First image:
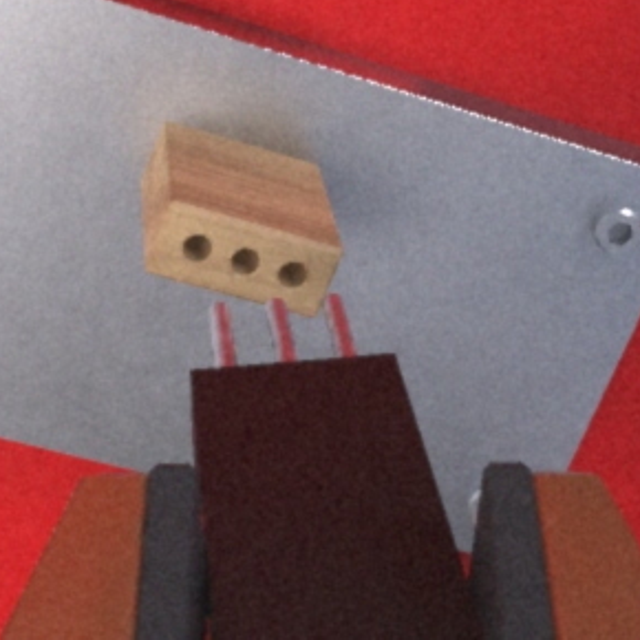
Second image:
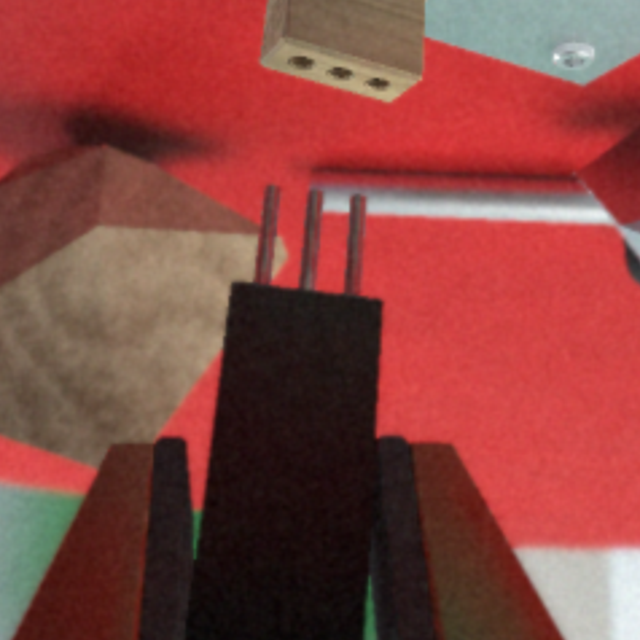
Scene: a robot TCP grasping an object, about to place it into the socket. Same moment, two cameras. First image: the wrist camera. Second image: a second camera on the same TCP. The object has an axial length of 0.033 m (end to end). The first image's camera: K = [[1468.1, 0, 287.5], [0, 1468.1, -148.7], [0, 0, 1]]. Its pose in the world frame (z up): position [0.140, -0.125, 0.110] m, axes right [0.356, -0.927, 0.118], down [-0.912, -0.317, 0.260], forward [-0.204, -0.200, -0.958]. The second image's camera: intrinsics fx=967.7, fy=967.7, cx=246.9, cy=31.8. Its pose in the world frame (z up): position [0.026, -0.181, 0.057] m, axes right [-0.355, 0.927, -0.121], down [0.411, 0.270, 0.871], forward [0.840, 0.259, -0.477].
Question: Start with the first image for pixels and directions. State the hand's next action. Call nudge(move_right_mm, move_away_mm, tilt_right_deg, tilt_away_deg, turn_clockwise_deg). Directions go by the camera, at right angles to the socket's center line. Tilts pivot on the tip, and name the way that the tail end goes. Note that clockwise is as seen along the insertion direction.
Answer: nudge(-1.4, 2.4, 0, -1, 22)

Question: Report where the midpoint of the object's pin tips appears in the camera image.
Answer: [276, 307]

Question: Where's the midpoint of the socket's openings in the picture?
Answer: [245, 263]

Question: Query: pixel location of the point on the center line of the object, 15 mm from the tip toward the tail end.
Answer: [308, 471]

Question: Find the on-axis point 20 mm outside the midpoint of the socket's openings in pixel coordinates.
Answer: [278, 454]

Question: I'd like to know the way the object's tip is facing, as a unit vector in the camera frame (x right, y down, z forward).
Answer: [-0.12, -0.27, 0.95]

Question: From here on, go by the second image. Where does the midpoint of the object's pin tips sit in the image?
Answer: [315, 192]

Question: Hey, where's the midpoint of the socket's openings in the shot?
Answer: [340, 74]

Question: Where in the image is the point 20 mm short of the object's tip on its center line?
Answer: [290, 457]

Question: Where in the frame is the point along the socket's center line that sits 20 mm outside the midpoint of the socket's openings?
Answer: [319, 316]

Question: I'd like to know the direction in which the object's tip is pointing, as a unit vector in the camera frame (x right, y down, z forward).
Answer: [0.12, -0.86, 0.49]

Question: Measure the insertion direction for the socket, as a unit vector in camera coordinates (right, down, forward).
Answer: [0.12, -0.87, 0.48]

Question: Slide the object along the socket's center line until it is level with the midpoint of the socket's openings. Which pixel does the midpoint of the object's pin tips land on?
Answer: [325, 86]

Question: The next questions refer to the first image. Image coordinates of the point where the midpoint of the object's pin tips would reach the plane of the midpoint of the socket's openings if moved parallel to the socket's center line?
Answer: [260, 228]
